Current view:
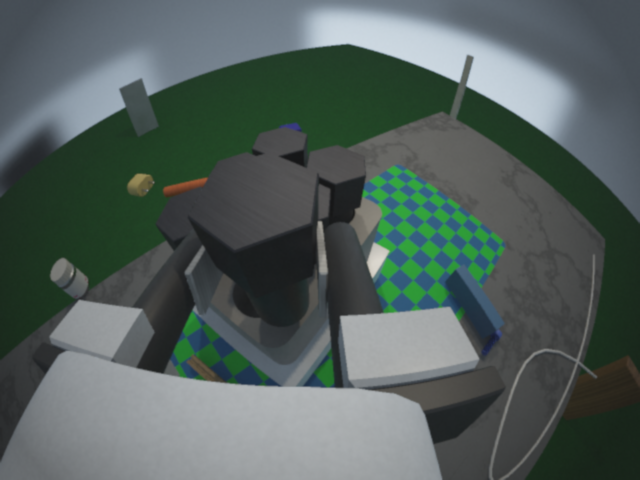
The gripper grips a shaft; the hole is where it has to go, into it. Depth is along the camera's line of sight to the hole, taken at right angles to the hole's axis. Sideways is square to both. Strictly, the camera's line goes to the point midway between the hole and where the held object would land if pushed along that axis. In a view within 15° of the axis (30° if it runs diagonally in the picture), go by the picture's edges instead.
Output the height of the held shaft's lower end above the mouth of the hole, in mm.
11.6 mm

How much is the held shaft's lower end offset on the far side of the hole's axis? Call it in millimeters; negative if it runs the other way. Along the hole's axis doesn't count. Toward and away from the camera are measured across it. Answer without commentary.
-15.4

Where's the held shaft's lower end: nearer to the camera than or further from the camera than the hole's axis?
nearer

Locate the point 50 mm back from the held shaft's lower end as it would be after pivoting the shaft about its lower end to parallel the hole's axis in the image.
(267, 246)

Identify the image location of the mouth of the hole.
(259, 292)

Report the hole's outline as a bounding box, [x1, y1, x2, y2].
[232, 268, 286, 318]

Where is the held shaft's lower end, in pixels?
(281, 300)

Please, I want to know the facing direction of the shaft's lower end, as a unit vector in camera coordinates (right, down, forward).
[0.01, 0.60, 0.80]

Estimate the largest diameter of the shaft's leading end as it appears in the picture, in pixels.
55 px

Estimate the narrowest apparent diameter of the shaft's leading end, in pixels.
50 px

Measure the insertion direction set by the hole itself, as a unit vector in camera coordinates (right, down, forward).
[0.01, 0.60, 0.80]

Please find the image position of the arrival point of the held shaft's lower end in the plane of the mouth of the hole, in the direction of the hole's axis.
(284, 308)

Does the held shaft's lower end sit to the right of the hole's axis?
yes

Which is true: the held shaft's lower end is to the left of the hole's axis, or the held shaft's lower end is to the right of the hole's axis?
right
